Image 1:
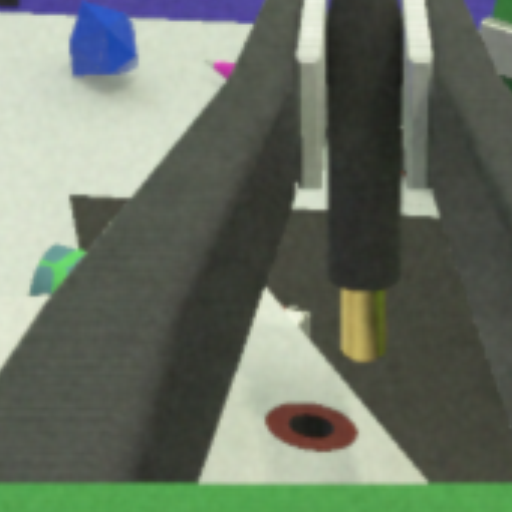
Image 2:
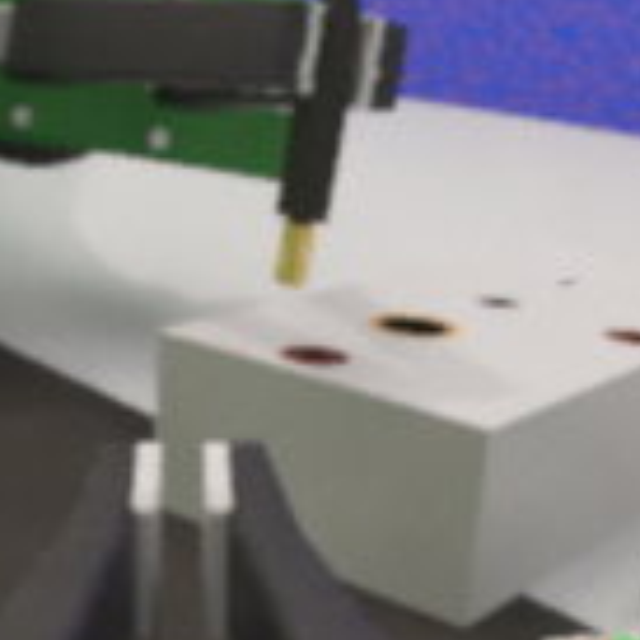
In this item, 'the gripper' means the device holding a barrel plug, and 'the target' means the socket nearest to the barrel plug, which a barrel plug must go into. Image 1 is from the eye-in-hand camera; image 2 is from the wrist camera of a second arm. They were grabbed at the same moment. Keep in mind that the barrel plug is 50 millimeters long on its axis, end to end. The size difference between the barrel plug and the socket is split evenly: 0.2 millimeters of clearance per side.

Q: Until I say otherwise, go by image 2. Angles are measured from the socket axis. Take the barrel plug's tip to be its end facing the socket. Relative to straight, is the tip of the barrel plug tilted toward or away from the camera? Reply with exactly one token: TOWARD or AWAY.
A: TOWARD
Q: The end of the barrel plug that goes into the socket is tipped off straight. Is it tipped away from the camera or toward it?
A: toward
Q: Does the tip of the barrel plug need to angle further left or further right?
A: Further right
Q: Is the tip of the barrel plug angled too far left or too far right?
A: Too far left
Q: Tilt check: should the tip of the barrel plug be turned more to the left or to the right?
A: right
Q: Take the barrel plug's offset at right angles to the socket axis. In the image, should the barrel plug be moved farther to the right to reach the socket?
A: Yes
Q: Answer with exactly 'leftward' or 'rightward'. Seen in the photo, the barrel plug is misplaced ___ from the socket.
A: leftward
